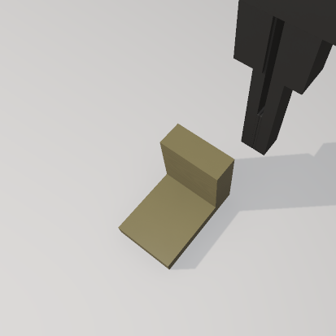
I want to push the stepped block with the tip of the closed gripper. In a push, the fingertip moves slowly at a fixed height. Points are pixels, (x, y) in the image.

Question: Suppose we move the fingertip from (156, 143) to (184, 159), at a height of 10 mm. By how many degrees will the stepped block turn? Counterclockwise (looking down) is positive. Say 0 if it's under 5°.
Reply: -13
